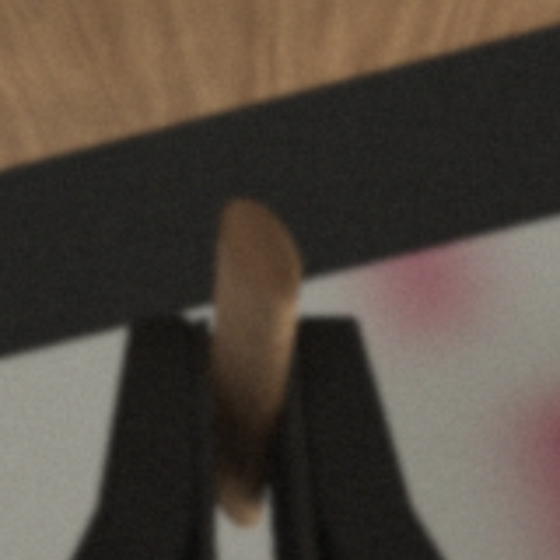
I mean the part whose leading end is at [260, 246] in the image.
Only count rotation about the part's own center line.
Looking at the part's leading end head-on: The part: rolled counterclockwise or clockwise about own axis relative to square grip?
counterclockwise
